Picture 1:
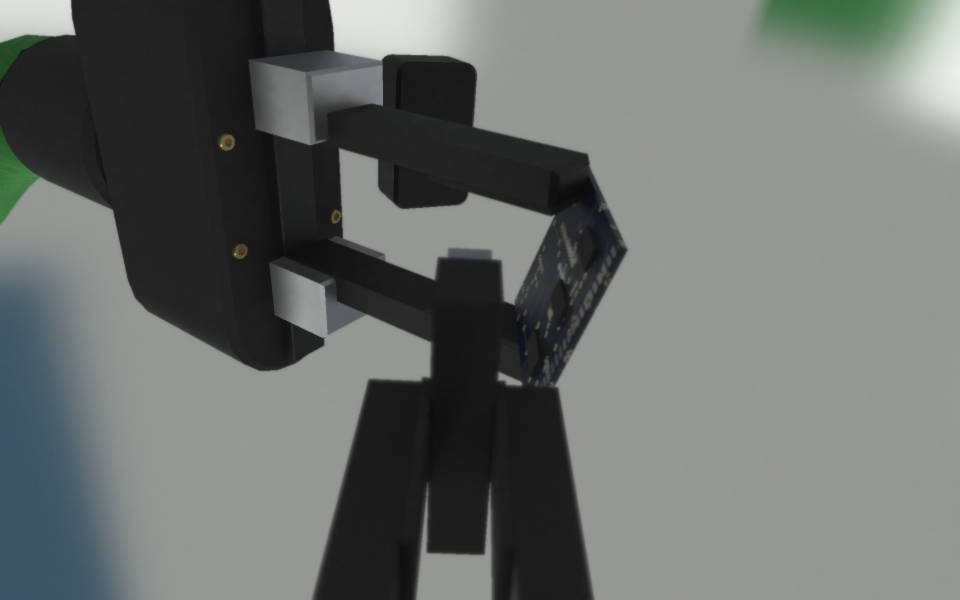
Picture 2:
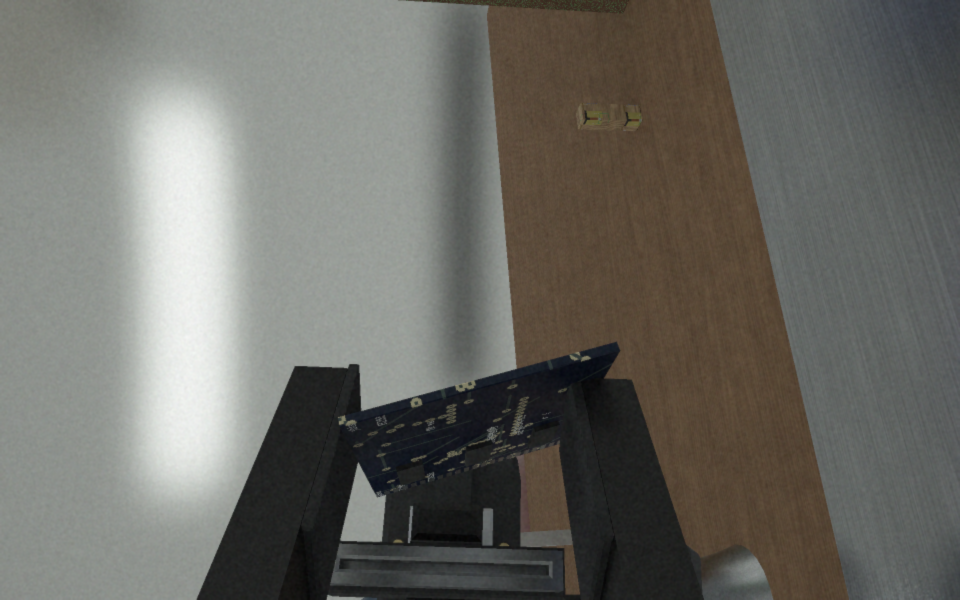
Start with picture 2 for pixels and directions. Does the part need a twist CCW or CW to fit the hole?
It needs an 18° twist CW.
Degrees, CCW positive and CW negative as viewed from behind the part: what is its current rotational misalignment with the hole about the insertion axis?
18°
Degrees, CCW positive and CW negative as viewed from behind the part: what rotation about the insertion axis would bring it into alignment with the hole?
-18°
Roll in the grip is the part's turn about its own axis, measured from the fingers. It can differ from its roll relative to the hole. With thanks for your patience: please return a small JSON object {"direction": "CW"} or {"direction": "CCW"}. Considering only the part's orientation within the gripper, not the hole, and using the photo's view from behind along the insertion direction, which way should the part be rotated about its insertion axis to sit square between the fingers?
{"direction": "CW"}
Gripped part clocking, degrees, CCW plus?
+18°
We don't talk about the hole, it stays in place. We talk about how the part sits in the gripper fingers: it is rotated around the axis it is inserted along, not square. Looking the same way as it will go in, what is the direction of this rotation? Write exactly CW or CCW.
CCW
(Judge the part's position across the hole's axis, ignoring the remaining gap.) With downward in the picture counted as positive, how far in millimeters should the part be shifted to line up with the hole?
+21 mm
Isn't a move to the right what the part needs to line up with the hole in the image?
No
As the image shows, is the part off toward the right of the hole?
Yes
